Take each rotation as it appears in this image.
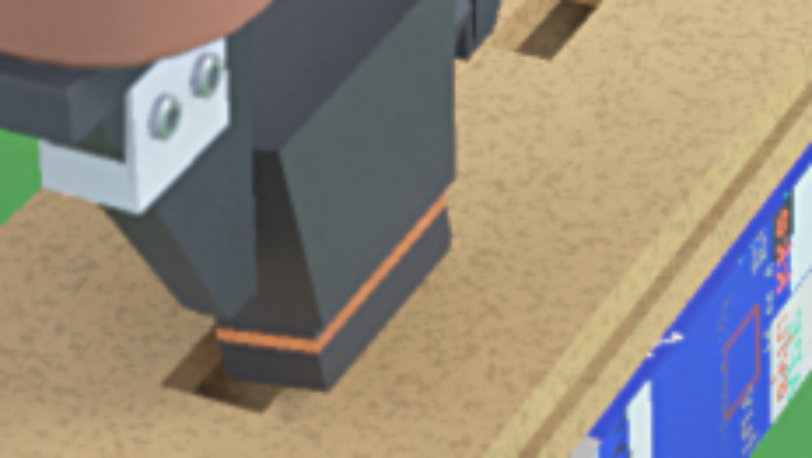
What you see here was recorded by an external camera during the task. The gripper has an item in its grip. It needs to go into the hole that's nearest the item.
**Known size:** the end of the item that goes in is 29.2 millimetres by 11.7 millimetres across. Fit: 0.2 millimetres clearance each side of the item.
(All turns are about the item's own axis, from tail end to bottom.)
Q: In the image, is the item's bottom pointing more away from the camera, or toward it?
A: away
